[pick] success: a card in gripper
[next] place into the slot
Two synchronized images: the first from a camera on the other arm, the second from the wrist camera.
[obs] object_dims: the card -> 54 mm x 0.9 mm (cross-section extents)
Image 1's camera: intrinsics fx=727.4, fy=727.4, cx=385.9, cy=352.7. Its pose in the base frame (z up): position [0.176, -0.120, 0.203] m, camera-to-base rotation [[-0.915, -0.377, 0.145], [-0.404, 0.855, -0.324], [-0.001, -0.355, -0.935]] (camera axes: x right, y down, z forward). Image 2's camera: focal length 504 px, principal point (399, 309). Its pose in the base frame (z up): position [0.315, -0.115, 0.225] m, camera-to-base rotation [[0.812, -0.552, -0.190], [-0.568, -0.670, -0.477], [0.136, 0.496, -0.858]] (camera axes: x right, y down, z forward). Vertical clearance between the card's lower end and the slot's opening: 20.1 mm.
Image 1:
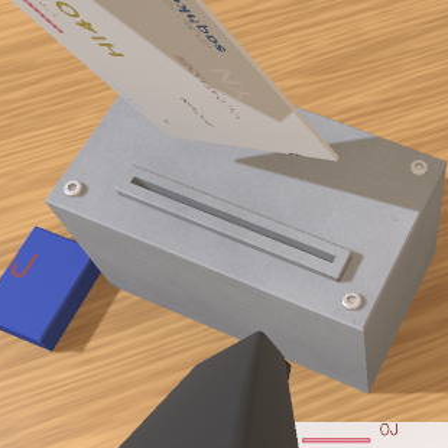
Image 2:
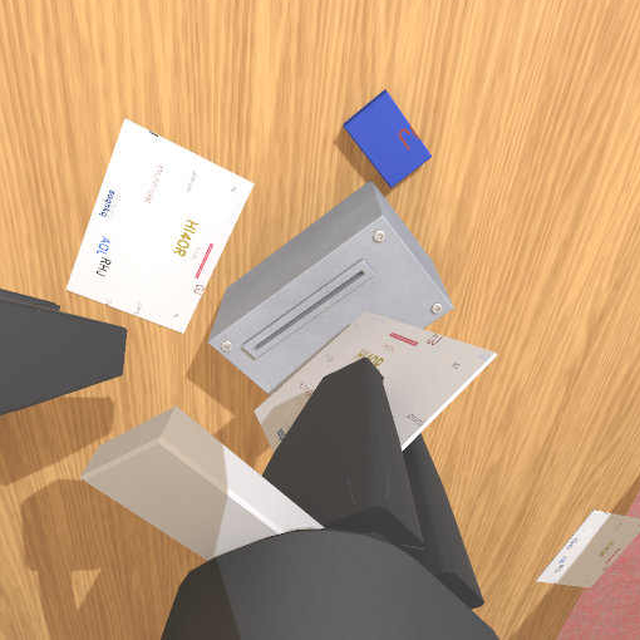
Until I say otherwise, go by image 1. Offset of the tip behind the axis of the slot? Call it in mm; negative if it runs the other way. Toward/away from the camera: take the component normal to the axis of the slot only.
3.2

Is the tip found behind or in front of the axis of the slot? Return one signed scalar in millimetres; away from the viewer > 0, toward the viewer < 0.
3.2

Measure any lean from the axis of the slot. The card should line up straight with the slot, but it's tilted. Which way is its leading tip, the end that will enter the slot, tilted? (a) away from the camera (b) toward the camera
b

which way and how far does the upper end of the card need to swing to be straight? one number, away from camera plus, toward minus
-13.0°

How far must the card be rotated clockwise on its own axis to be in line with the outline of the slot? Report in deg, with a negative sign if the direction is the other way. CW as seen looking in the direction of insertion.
-3.1

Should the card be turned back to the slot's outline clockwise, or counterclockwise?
counterclockwise

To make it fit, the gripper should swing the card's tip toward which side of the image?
Left

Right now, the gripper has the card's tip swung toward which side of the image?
Right
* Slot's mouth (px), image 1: (230, 218)
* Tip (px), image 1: (245, 146)
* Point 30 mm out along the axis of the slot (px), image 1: (201, 140)
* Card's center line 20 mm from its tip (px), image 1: (183, 85)
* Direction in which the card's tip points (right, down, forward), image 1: [0.46, 0.37, 0.81]
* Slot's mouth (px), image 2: (307, 311)
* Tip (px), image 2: (312, 359)
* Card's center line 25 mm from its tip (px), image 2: (331, 375)
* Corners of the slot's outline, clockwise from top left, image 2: (253, 347), (361, 270), (364, 274), (256, 350)
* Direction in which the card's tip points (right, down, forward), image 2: [-0.40, -0.11, 0.91]
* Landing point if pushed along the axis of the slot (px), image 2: (313, 330)
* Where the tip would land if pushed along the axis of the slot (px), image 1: (260, 197)

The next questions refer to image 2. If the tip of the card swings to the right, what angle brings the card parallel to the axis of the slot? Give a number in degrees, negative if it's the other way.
13.9

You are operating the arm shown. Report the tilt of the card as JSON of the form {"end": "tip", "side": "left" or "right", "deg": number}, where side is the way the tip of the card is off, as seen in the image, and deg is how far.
{"end": "tip", "side": "left", "deg": 13.9}
